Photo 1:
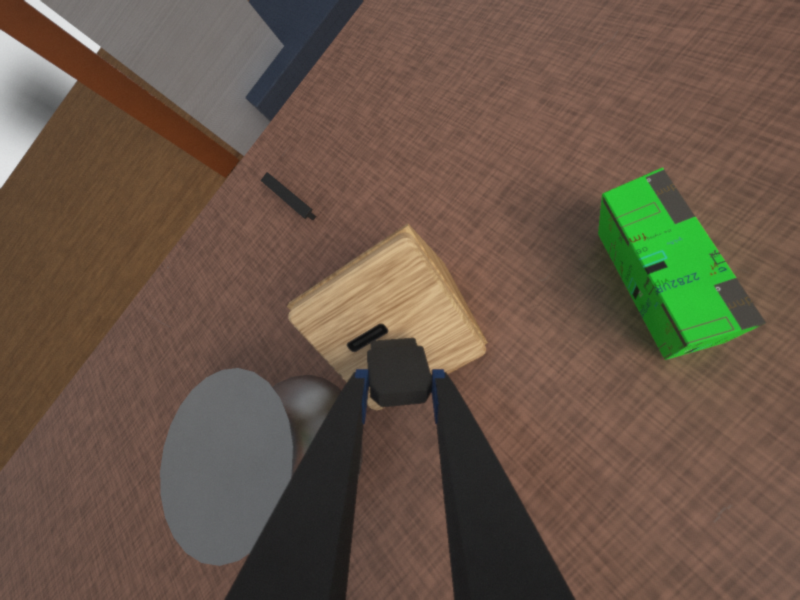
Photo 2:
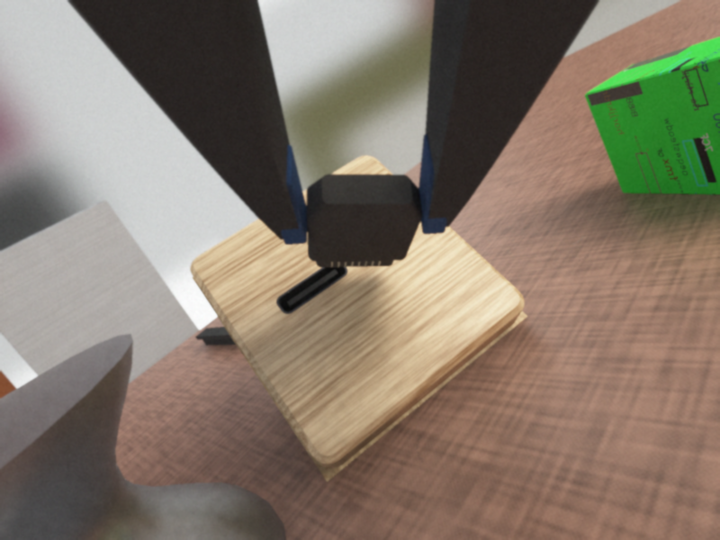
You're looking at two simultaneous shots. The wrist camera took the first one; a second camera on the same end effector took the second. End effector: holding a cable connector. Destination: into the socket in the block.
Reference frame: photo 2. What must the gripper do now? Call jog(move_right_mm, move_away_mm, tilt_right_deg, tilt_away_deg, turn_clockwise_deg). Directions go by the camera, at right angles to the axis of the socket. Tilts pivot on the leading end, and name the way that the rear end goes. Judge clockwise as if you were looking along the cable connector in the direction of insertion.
jog(-14.3, -1.0, -6, 7, -34)
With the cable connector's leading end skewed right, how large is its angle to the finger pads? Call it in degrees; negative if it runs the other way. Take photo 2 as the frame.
-7
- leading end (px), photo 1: (393, 343)
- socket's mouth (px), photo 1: (367, 338)
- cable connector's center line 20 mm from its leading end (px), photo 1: (398, 370)
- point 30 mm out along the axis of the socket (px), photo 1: (362, 372)
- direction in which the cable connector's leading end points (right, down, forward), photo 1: [-0.13, -0.53, 0.84]
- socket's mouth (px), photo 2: (312, 286)
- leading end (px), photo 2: (354, 258)
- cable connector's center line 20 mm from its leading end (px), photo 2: (360, 226)
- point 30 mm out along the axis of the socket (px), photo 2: (296, 232)
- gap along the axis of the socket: 9.8 mm
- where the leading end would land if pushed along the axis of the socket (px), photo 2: (356, 274)
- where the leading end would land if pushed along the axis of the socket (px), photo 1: (393, 333)
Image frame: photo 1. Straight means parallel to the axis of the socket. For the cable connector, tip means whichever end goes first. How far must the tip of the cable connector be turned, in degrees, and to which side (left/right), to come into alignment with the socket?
8 degrees, right
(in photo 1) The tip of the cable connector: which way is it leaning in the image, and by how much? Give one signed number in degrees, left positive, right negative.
8°
